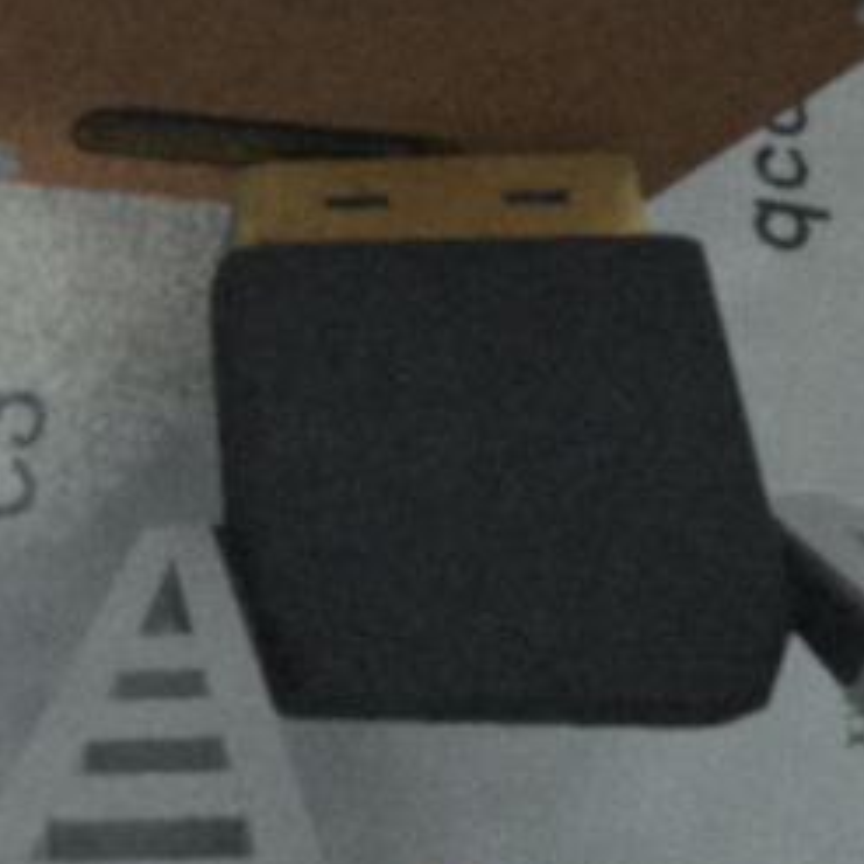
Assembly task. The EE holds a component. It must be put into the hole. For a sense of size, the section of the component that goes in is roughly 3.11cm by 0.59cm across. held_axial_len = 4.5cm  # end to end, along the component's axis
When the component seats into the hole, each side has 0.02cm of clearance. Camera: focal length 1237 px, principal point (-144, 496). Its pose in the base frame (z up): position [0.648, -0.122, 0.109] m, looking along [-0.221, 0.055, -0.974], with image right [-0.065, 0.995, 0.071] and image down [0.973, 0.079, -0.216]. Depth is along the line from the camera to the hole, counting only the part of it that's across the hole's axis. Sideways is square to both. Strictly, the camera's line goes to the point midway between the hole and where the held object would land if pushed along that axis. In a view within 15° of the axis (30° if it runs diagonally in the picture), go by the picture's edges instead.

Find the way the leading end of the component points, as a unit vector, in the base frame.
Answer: [-0.98, 0.00, -0.18]

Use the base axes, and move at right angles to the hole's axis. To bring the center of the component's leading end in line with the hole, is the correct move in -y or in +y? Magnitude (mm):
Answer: -y, 13 mm

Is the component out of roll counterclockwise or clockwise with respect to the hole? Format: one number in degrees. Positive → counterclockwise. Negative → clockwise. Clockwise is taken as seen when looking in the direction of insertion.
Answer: 11

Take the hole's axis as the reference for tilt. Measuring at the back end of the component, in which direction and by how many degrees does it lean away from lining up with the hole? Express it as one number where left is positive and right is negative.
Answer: -4°

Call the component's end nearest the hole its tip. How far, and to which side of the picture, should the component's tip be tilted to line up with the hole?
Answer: 4° to the right

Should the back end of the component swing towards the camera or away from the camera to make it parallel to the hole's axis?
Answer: Away
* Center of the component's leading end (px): (427, 178)
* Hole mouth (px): (265, 145)
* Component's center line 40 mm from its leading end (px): (499, 639)
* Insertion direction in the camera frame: [0.07, -0.97, 0.22]
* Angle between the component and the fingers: 33°
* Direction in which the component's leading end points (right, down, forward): [0.05, -0.92, 0.39]
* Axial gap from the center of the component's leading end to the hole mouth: 2 mm
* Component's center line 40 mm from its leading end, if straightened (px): (446, 657)
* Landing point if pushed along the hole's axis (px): (426, 152)
